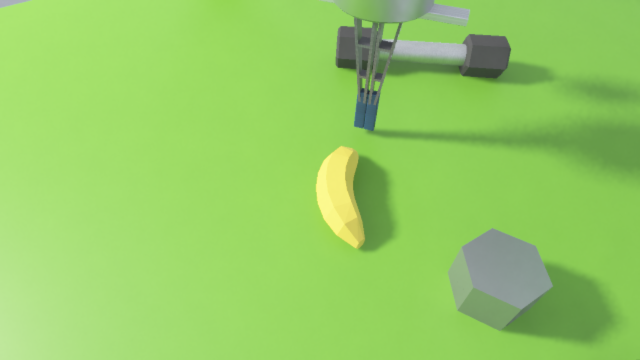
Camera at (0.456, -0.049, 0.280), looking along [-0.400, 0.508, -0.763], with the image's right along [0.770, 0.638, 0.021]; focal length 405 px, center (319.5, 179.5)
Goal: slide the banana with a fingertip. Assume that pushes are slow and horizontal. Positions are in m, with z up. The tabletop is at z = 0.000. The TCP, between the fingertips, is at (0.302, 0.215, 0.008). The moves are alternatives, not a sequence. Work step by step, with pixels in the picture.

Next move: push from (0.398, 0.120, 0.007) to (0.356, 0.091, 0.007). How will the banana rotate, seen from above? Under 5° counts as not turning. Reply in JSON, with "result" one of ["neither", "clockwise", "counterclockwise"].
Center of mass: (339, 188)
Path: (393, 244) to (328, 238)
Looking along the push, its line passes 0.047 m left of the center of mass.
Pushing on the left turns it clockwise.
Answer: {"result": "clockwise"}

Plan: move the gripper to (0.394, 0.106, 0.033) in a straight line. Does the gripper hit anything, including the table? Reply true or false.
Path of the gripper's tip: (364, 126) to (383, 234)
Height above the table: 0.008 m to 0.033 m
Nothing is in the way.
Answer: false

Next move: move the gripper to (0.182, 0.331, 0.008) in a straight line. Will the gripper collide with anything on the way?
Path of the gripper's tip: (364, 126) to (340, 37)
Height above the table: 0.008 m to 0.008 m
After 0.094 m, a finger hits the dumbbell at (343, 58).
Answer: Yes

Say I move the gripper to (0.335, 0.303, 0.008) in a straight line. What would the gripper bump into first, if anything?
Path of the gripper's tip: (364, 126) to (436, 98)
Height above the table: 0.008 m to 0.008 m
Nothing is in the way.
Answer: Nothing
